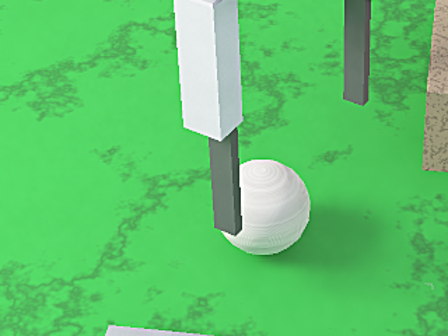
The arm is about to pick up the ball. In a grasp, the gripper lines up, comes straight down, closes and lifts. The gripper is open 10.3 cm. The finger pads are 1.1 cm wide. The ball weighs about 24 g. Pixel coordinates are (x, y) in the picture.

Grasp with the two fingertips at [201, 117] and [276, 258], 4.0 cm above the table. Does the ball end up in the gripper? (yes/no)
no
